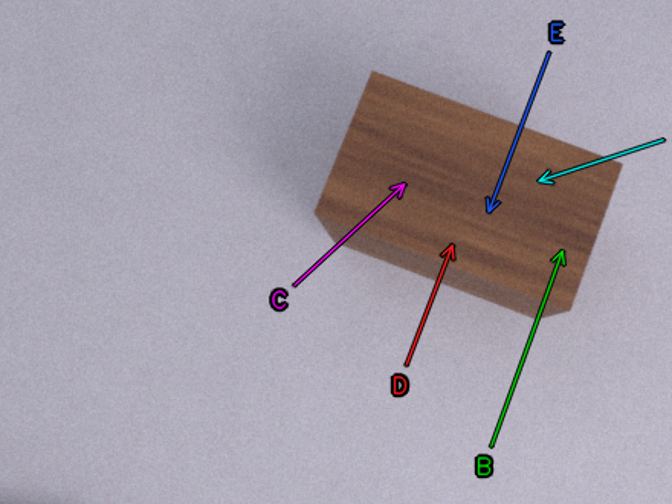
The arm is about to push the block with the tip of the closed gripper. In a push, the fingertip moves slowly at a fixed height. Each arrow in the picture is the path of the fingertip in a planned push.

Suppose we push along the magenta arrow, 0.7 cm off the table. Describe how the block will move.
It slides, and turns clockwise by about 35° (seen from above).
